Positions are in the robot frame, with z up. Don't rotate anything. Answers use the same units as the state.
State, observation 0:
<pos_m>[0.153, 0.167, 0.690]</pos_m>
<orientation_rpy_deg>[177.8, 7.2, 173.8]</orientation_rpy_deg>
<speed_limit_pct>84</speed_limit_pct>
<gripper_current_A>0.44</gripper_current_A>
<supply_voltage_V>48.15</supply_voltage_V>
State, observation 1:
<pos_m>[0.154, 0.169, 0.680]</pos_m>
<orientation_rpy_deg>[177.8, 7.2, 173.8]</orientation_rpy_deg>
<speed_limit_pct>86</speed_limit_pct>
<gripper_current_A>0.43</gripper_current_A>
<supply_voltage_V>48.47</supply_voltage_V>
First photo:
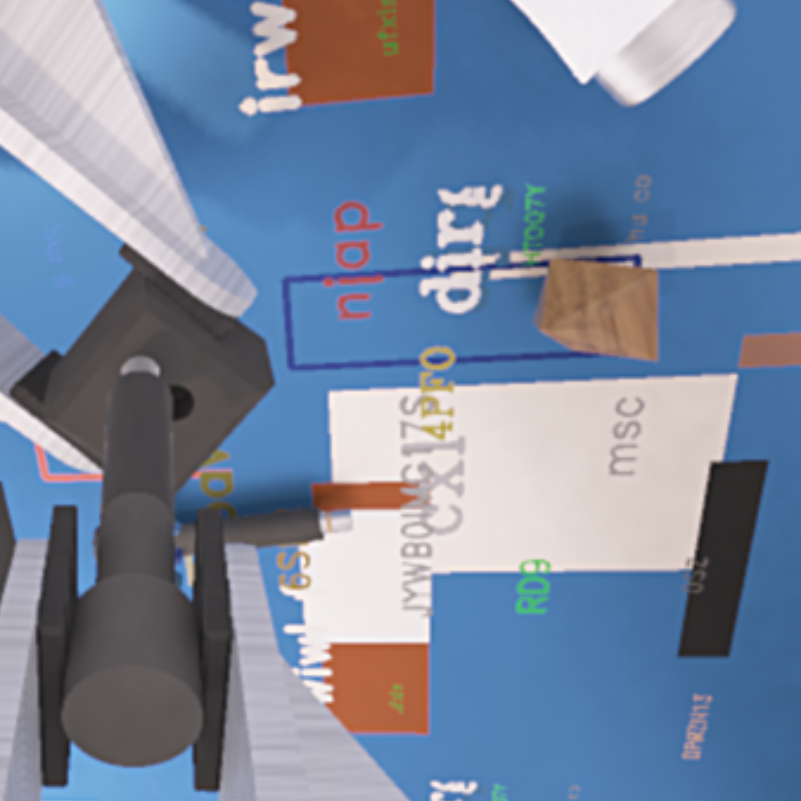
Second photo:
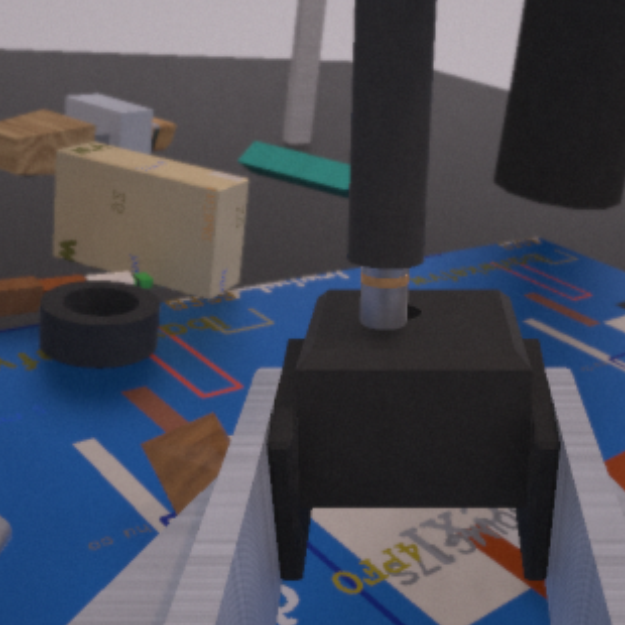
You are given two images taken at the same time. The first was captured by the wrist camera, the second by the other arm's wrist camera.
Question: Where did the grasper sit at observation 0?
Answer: [0.153, 0.167, 0.690]
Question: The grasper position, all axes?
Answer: [0.154, 0.169, 0.680]
